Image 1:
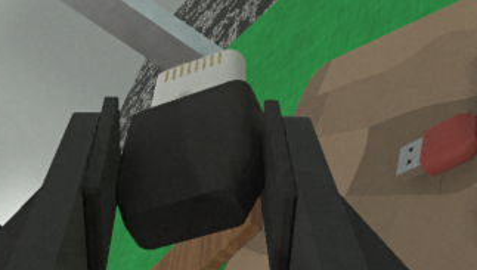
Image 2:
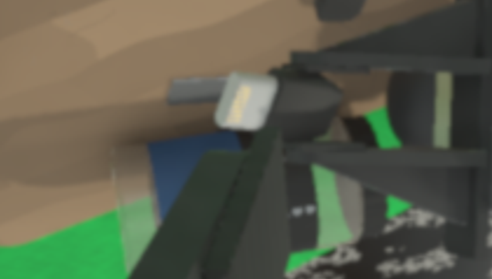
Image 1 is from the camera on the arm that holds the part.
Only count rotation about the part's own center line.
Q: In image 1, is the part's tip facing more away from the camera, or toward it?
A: Away
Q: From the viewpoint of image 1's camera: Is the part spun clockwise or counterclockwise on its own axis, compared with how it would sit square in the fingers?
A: Counterclockwise
